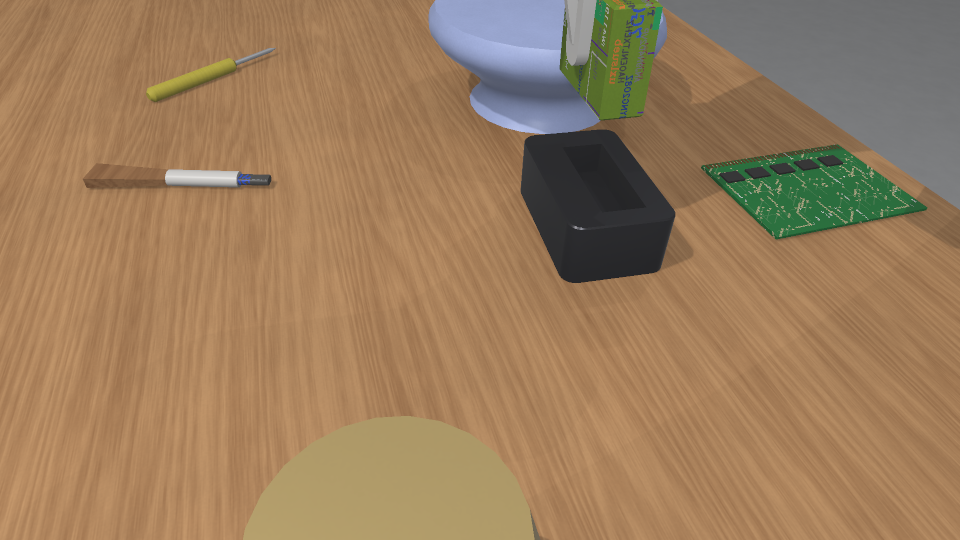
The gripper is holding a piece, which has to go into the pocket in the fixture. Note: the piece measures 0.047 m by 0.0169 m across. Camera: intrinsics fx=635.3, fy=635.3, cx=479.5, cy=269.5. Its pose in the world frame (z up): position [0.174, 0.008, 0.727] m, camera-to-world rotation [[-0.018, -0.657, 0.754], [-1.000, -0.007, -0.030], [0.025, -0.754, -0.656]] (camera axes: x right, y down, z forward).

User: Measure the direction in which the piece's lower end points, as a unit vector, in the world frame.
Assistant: [-0.02, -0.02, -1.00]
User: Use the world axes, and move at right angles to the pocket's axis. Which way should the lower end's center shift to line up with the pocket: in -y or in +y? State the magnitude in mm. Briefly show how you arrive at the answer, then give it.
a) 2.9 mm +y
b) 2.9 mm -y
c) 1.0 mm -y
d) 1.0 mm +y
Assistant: Move right ≈ 6.8 mm, along [-0.24, -0.97, 0.00]
Move away from the camera ≈ -15.2 mm, along [0.97, -0.24, 0.00]
y: 6.8 × -0.97 + -15.2 × -0.24 = -2.9 mm
So: b
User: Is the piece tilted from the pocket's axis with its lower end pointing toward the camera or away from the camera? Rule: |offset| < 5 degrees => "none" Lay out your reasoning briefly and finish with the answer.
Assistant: If it were straight, the piece would be seen about 65° from end-on
It's seen about 66° from end-on
Its tail end leans 66 - 65 = 1° away from the camera, so its lower end points toward the camera
So: none
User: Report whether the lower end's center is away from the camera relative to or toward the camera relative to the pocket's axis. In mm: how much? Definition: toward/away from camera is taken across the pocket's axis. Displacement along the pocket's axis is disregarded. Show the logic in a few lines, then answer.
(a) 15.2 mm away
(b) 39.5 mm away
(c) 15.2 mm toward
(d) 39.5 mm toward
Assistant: Lower end at [598, 93], pocket at [601, 175]
Gap along the axis ≈ 27.3 mm
Pushed straight in, it lands at [588, 154]
Its miss has a component of 19.3 px away from the camera
Scale that way ≈ 1.27 px/mm
Offset = 19.3 / 1.27 = 15.2 mm
So: a
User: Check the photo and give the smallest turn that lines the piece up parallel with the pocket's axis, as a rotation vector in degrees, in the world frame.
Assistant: [1, -1, 0]
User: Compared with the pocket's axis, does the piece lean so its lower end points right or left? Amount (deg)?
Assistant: 1 degree right
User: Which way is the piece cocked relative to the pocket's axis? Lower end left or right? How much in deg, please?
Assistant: 1 degree right
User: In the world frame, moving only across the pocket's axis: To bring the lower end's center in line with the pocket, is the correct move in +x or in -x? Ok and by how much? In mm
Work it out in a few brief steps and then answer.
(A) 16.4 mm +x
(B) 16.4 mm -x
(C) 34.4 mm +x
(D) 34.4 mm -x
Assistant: Move right ≈ 6.8 mm, along [-0.24, -0.97, 0.00]
Move away from the camera ≈ -15.2 mm, along [0.97, -0.24, 0.00]
x: 6.8 × -0.24 + -15.2 × 0.97 = -16.4 mm
So: B
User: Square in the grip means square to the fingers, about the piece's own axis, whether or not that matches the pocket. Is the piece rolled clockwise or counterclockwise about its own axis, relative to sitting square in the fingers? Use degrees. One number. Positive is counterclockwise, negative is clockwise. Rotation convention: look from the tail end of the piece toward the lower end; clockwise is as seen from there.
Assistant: 0
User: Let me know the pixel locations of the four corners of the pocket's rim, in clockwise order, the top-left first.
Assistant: [562, 147], [601, 143], [646, 207], [602, 212]
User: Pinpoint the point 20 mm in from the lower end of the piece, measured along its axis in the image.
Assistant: [604, 42]
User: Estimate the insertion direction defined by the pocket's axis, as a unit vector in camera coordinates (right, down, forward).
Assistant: [-0.03, 0.75, 0.66]
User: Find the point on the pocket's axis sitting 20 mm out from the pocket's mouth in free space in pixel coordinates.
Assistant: [609, 130]
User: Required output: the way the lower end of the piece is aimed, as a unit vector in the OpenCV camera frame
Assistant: [-0.01, 0.77, 0.64]
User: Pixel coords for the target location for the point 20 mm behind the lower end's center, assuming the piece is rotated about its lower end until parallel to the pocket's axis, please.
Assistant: [606, 42]
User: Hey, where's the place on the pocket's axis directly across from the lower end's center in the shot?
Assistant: [613, 113]
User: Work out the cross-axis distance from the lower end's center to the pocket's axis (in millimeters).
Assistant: 16.7
